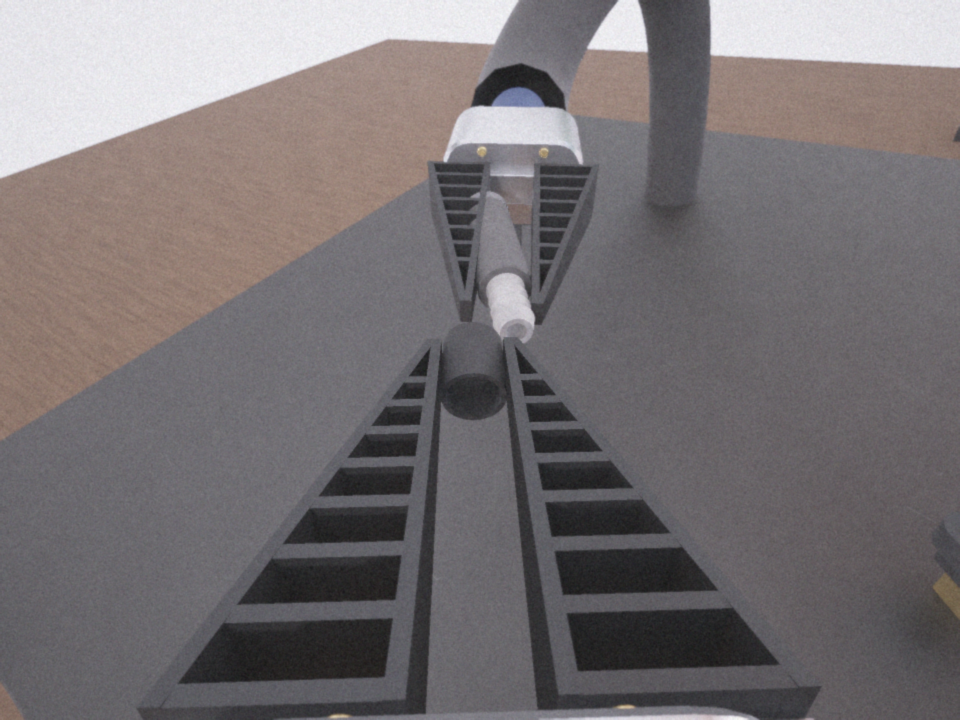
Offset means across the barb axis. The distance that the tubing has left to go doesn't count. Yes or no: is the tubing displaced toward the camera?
Yes
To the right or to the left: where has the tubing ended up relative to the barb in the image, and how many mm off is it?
To the left, 17 mm
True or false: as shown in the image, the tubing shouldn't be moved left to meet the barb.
True
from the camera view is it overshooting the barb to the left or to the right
to the left
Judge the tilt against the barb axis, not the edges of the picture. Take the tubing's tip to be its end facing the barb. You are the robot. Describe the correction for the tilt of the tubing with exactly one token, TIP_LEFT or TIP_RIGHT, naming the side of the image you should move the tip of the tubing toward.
TIP_LEFT
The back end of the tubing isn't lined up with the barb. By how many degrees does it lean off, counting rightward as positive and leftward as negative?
-5°
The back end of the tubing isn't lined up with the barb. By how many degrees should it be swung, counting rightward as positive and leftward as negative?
+5°
